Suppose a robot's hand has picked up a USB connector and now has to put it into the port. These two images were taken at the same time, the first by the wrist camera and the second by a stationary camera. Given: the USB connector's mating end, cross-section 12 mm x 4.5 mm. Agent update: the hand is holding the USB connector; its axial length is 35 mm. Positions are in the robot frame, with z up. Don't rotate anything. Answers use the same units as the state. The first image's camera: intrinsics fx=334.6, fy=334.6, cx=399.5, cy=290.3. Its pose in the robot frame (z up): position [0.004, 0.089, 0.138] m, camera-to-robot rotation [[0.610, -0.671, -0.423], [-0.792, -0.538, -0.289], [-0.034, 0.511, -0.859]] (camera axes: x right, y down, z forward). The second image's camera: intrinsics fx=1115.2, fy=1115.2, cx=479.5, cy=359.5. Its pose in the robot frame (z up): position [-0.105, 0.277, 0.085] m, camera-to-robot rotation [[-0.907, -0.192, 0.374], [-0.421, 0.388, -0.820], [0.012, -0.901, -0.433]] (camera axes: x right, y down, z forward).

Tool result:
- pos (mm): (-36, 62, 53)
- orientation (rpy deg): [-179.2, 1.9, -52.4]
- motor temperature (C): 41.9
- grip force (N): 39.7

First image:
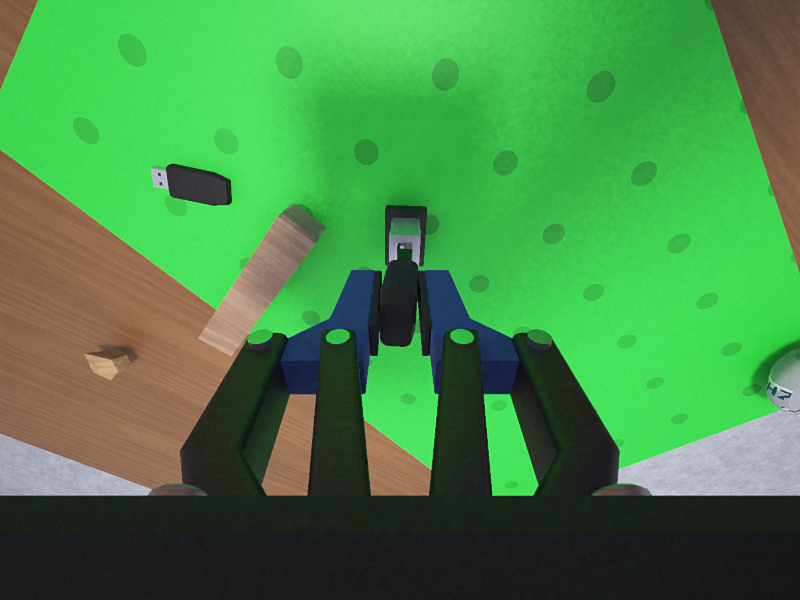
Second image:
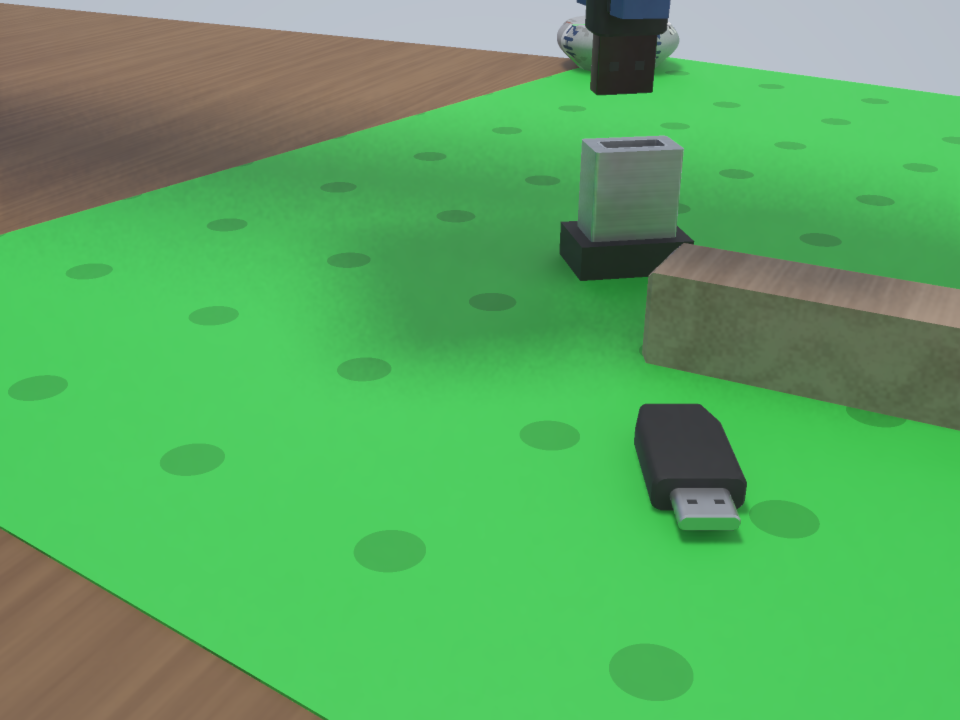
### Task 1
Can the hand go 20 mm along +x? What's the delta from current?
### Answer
(20, 0, 0)
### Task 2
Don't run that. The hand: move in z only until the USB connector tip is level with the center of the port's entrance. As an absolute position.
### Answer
(-36, 62, 42)
